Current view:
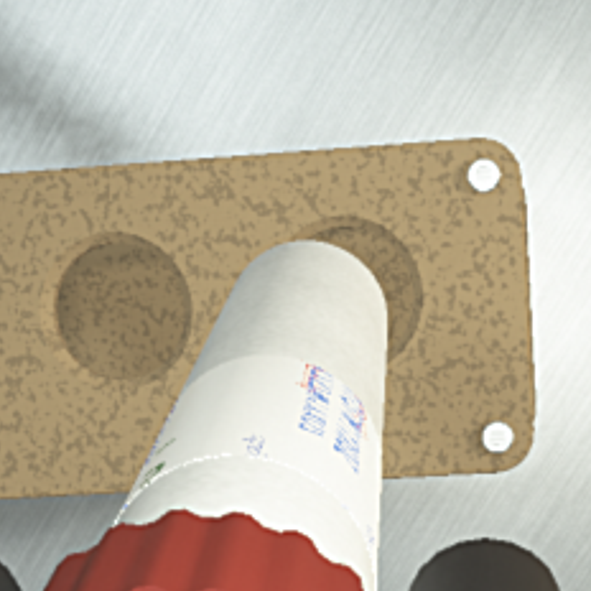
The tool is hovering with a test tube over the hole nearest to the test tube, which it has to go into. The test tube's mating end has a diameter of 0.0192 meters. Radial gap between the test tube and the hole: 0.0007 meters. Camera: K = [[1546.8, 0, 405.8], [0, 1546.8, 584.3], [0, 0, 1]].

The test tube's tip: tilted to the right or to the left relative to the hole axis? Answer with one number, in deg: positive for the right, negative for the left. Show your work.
Tip at [308, 319]
50 mm back along its center line: [275, 444]
If it were straight, that would be at [222, 325]
The difference has a component of 48.0 px to the right
At about 11.07 px/mm, that's 48.0 / 11.07 = 4.3 mm
Its back end leans asin(4.3 / 50) = 5° that way, so its tip points to the left
=> -5
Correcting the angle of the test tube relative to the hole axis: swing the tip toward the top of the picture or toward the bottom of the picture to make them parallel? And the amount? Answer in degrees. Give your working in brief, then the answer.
Tip at [308, 319]
50 mm back along its center line: [275, 444]
If it were straight, that would be at [222, 325]
The difference has a component of 119.5 px toward the bottom of the picture
At about 11.29 px/mm, that's 119.5 / 11.29 = 10.6 mm
Its back end leans asin(10.6 / 50) = 12° that way, so its tip points toward the top of the picture
=> 12 degrees down
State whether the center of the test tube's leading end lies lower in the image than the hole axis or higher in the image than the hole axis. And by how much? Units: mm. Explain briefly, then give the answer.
Tip at [308, 319], hole at [344, 296]
Gap along the axis ≈ 46.4 mm
Pushed straight in, it lands at [354, 316]
Its miss has a component of 19.2 px toward the bottom of the picture
Scale that way ≈ 6.81 px/mm
Offset = 19.2 / 6.81 = 2.8 mm
=> 2.8 mm lower
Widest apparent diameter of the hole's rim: 140 px
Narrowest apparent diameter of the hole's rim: 135 px
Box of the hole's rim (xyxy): [276, 226, 412, 366]
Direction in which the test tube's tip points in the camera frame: [0.00, -0.38, 0.92]
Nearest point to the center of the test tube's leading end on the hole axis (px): [294, 295]
